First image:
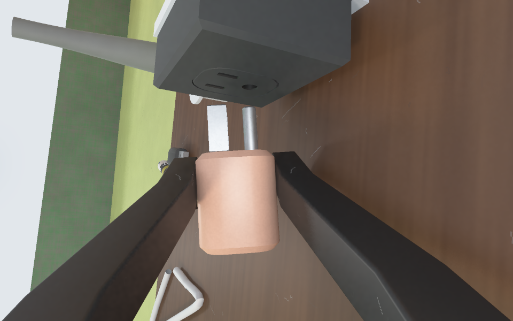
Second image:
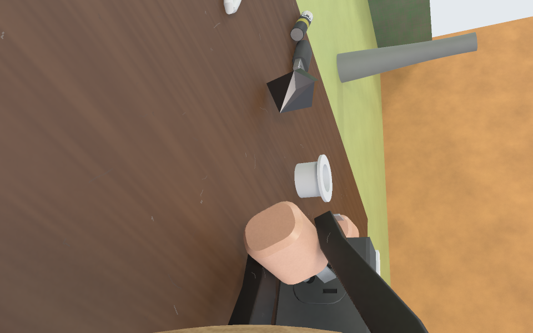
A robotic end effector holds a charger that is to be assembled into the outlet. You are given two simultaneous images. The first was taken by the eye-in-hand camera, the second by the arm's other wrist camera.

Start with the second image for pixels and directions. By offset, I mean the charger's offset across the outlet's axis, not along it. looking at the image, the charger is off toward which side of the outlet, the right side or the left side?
the right side
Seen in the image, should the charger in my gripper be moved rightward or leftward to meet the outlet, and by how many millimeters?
Leftward, 0.7 mm
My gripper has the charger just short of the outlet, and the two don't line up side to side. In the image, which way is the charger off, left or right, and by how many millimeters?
Right, 0.7 mm
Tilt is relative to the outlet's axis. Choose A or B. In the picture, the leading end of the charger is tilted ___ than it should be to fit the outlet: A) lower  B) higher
A
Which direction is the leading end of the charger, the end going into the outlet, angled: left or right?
right
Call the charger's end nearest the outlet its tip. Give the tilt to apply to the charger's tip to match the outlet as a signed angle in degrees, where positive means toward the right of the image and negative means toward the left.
-7°
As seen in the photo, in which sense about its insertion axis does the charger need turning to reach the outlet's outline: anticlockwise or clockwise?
clockwise
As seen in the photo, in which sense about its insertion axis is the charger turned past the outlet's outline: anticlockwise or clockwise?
anticlockwise
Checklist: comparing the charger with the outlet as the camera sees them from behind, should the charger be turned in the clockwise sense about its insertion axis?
Yes
